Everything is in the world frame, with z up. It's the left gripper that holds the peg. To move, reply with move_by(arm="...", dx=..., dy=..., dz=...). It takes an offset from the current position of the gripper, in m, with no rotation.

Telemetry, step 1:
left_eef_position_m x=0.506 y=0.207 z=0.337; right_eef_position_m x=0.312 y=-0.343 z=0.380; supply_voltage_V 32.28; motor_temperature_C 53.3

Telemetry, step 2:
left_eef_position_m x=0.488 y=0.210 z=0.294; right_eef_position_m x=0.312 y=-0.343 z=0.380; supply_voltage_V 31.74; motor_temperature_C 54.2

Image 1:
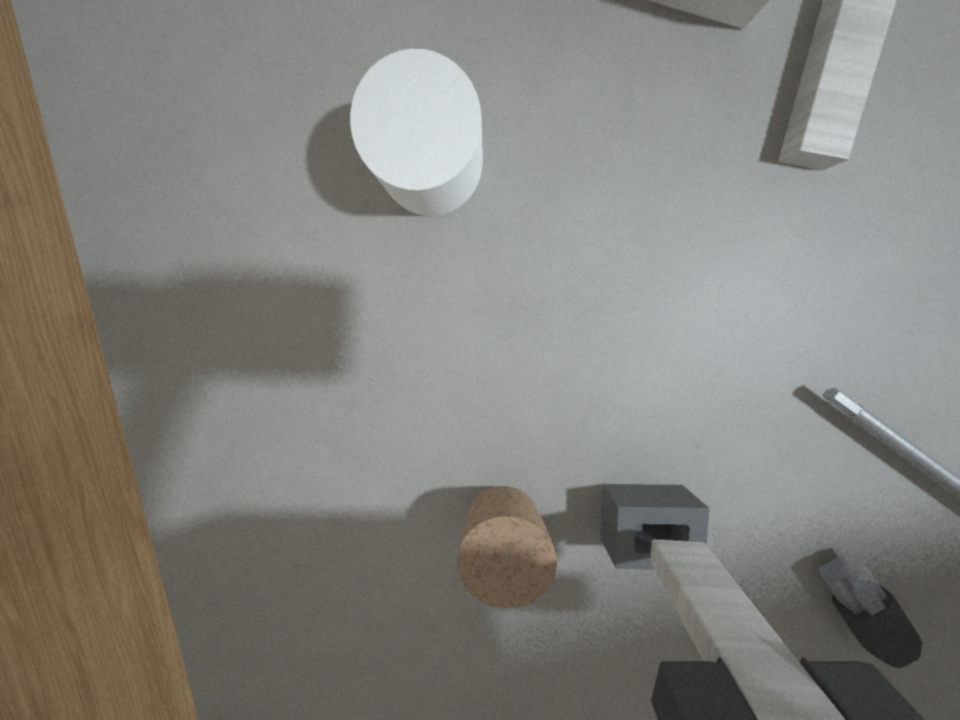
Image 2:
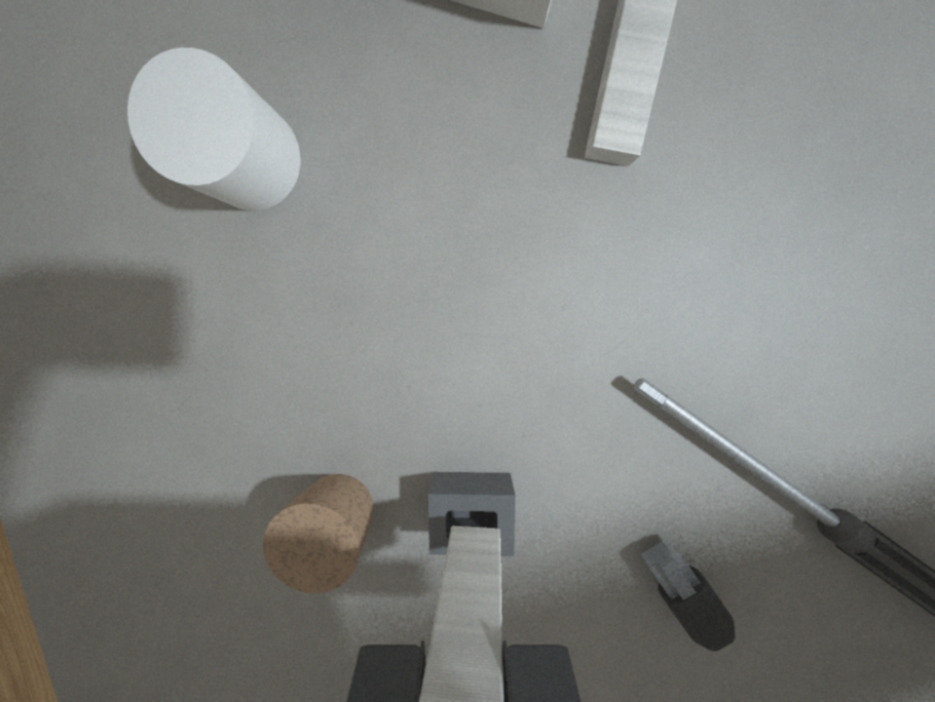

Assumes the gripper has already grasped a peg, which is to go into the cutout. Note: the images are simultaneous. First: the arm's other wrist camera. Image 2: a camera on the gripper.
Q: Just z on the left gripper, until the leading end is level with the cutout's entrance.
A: move_by(arm="left", dx=0.000, dy=0.000, dz=-0.007)
